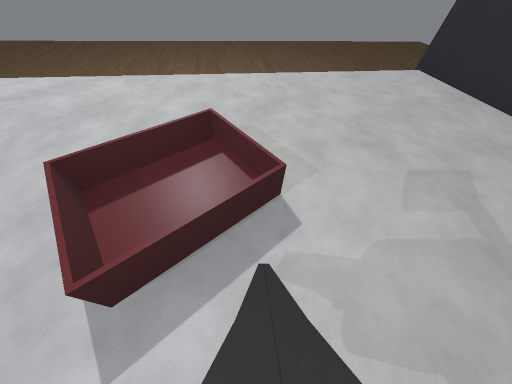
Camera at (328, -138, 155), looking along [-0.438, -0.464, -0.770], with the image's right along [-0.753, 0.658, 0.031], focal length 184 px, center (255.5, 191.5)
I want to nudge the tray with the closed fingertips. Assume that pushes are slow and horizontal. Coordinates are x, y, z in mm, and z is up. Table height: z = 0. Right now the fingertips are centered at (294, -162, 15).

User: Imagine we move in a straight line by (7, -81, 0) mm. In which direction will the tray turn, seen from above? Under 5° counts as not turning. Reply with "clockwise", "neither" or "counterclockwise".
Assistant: neither

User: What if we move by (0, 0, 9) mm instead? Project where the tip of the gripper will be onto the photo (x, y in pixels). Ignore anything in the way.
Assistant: (264, 268)
